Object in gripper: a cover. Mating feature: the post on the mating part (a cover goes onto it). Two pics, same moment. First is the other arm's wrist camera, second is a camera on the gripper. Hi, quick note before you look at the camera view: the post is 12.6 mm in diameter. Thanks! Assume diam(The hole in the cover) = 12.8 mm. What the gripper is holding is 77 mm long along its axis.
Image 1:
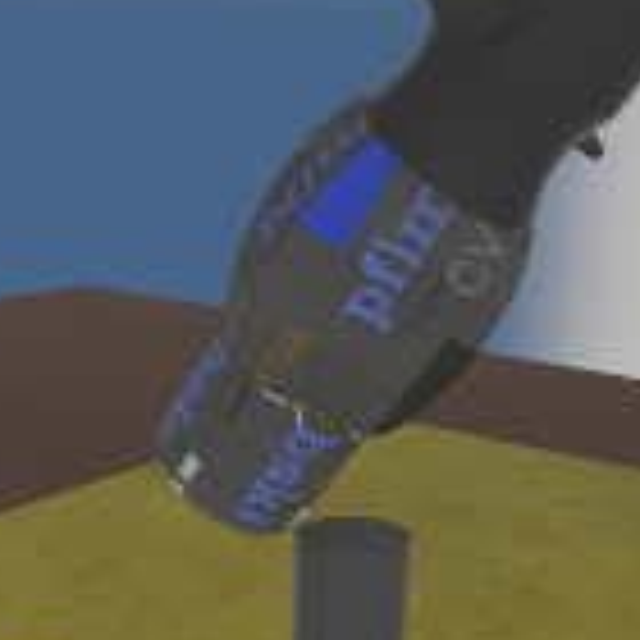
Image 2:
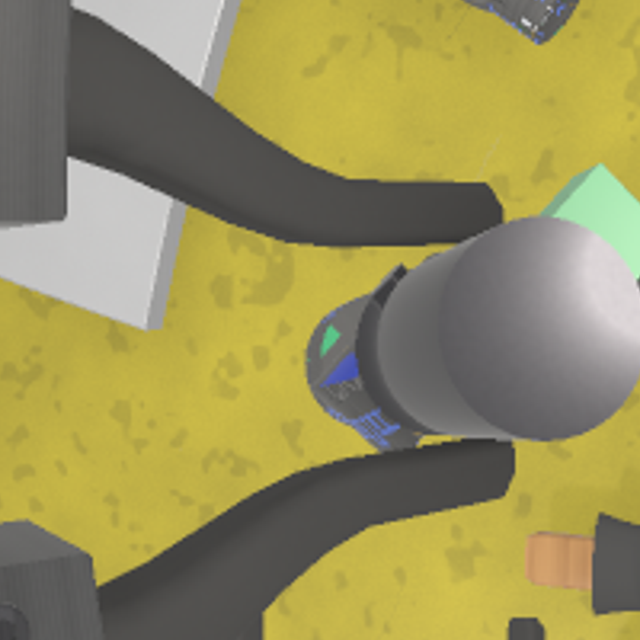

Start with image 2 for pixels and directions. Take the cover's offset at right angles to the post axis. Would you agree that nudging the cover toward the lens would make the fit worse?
No
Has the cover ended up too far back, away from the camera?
Yes
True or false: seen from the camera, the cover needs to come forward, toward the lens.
True
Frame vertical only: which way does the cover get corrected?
Toward the top
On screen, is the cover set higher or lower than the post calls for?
lower
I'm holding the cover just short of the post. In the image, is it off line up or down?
down
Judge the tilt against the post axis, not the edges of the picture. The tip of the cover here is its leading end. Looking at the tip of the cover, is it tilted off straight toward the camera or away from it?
Away
